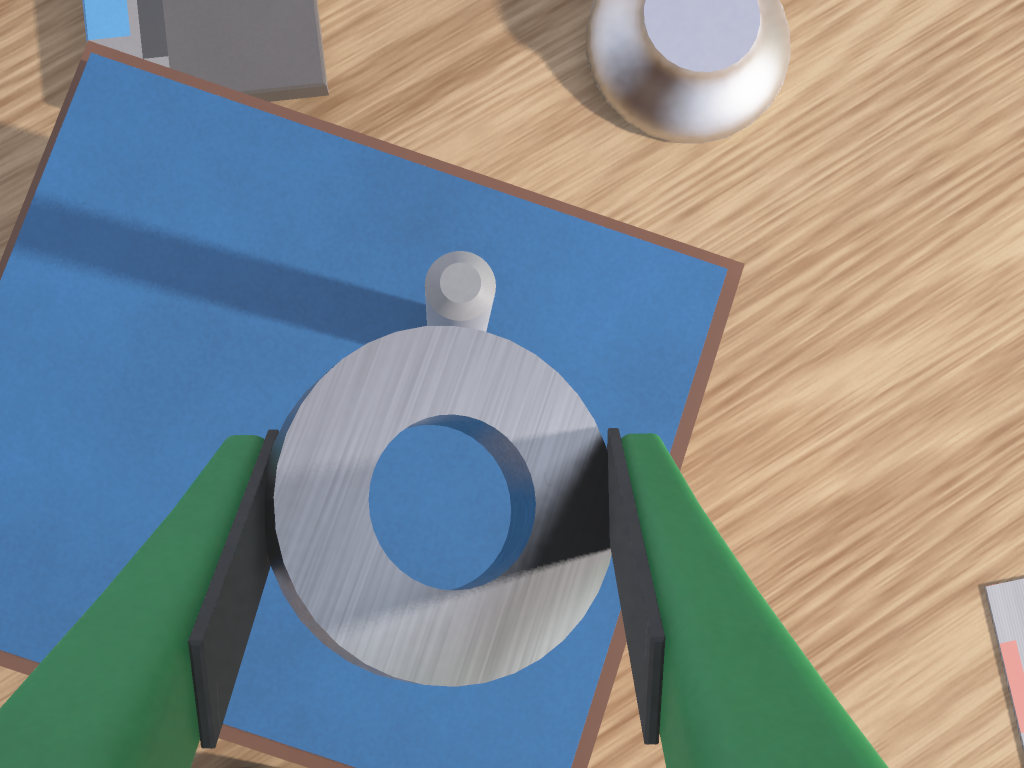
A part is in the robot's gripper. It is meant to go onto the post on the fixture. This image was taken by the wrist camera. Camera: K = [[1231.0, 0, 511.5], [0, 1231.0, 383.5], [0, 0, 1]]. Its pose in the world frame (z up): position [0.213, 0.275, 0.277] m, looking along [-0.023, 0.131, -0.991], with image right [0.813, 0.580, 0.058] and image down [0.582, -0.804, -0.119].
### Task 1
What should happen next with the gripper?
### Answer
Tilt the part's back end 18° to the left and 4° toward the bottom of the picture, pivoting on its leading end. Shift the part 27.4 mm toward the top of the picture. Then slide it straight on.
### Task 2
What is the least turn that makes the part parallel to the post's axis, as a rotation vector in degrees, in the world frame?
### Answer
[13, -12, 0]
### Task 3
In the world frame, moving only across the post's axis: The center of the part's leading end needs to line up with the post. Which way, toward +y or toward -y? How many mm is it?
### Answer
+y, 24.0 mm
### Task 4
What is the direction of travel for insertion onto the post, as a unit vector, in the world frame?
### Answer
[0.00, 0.00, -1.00]
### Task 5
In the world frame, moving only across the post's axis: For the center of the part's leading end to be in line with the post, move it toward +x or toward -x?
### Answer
-x
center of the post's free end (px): [460, 282]
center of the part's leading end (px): [433, 507]
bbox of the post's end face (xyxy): [440, 262, 481, 302]
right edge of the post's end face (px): [481, 283]
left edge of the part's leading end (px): [261, 502]
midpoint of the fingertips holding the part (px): [444, 472]
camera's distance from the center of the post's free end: 15.0 cm
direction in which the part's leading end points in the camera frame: [-0.36, 0.18, 0.92]
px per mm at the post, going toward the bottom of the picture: 8.1
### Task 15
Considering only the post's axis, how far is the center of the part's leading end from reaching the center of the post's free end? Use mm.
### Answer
Hard to tell from nearly end-on: about 0 to 13 mm. A side view would settle it.
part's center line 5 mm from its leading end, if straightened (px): [432, 506]
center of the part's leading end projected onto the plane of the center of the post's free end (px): [433, 509]
